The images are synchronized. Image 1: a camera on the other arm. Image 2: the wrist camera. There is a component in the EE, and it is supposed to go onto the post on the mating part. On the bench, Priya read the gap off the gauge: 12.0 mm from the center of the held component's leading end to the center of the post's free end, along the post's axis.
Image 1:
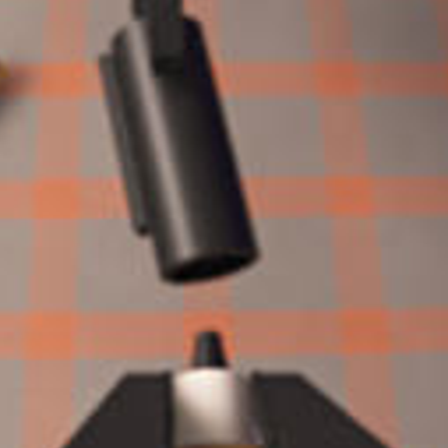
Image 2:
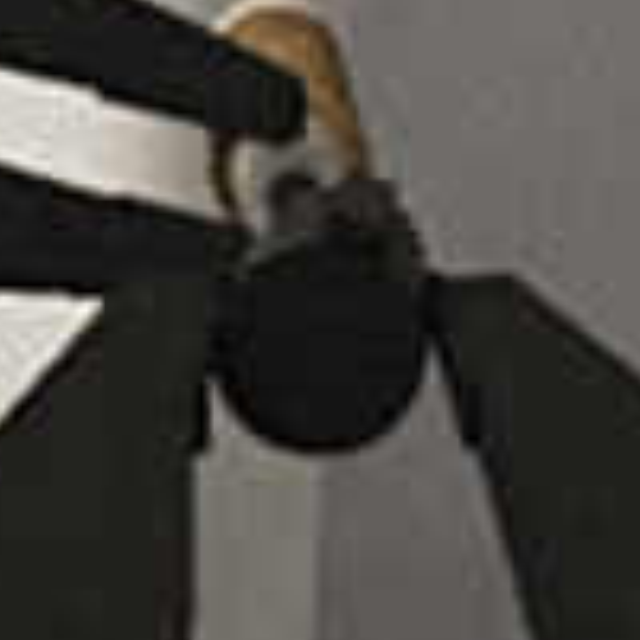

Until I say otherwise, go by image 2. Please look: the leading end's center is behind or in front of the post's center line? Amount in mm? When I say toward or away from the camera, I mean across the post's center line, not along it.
Behind, 2.1 mm
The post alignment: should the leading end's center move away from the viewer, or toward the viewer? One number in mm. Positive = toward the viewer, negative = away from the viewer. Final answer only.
2.1
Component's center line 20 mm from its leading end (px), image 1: (183, 151)
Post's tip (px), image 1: (207, 333)
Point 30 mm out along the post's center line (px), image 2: (310, 320)
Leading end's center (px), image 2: (341, 269)
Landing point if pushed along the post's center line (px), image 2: (334, 231)
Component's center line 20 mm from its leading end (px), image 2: (331, 304)
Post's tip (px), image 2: (296, 218)
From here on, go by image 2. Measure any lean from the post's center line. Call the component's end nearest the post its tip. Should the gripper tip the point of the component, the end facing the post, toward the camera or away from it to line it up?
Toward the camera
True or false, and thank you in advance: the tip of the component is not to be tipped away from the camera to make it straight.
True
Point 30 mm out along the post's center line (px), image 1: (197, 154)
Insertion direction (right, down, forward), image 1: [0.04, 0.89, -0.45]
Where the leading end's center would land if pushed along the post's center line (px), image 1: (215, 342)
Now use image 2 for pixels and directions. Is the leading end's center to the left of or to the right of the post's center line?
Right
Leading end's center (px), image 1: (210, 268)
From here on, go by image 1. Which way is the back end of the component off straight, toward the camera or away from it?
Toward the camera, by 7°.
